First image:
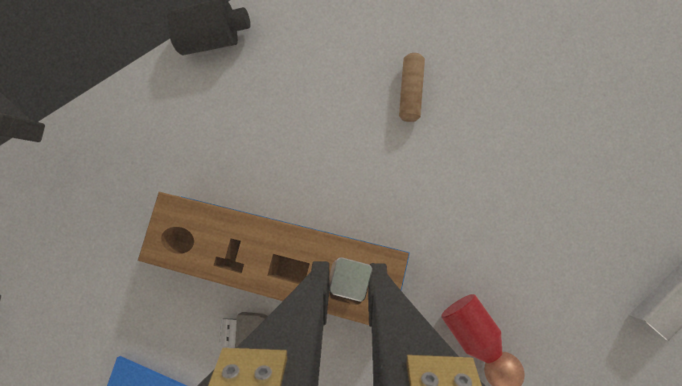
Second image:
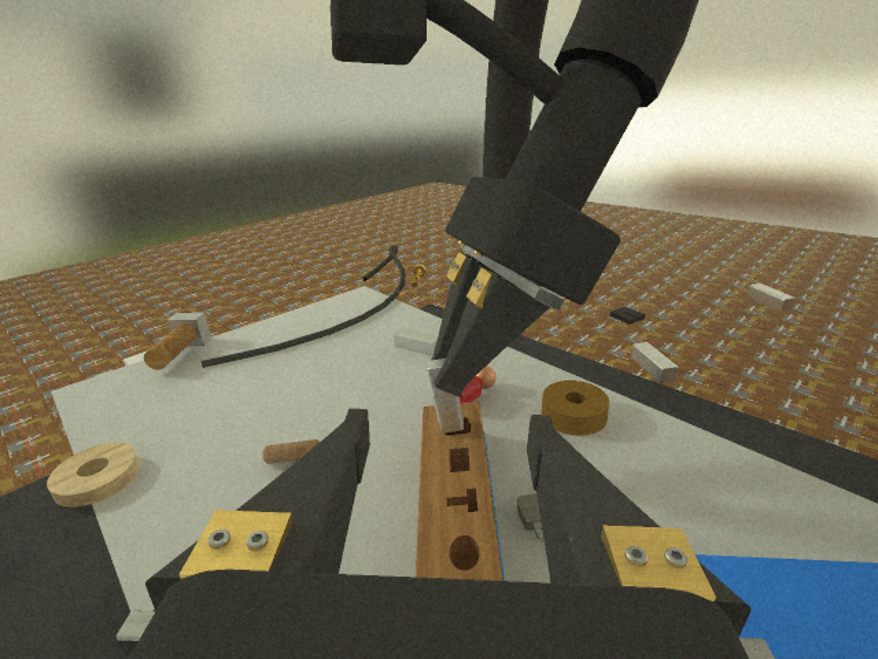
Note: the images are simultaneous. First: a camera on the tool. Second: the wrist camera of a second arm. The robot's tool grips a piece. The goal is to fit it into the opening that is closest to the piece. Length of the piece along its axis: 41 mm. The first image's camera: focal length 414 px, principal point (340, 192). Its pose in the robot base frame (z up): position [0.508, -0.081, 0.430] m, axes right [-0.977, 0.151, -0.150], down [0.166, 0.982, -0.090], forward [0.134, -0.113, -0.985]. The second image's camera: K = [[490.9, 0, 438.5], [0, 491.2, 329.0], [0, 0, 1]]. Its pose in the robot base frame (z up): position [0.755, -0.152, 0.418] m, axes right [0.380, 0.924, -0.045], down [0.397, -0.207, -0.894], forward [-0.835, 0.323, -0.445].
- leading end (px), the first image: (344, 277)
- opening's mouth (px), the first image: (348, 285)
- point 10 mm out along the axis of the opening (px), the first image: (345, 286)
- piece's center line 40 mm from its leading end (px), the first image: (350, 279)
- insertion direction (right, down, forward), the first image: [0.13, 0.16, 0.98]
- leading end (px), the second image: (452, 426)
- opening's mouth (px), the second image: (457, 425)
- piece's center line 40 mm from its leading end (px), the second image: (439, 364)
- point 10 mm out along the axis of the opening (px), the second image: (455, 412)
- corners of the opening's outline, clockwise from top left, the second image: (444, 419), (469, 416), (471, 432), (444, 435)
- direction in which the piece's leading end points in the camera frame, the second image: [0.19, 0.94, 0.28]
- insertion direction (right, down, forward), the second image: [0.12, 0.89, 0.44]
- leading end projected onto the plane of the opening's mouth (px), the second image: (452, 428)
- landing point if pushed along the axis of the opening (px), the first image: (344, 277)
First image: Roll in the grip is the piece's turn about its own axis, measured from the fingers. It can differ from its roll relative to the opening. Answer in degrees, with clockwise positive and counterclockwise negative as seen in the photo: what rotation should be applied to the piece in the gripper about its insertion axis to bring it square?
-12°
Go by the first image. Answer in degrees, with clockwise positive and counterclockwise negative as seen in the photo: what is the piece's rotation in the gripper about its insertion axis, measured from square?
+12°
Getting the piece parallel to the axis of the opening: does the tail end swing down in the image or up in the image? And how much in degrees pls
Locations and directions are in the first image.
down, 2°
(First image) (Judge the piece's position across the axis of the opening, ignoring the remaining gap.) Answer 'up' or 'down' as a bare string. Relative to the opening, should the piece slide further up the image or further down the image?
down
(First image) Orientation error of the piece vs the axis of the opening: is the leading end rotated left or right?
left
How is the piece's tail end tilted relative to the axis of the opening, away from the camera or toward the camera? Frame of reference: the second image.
away
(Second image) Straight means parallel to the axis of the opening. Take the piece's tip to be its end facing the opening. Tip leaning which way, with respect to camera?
Toward the camera.
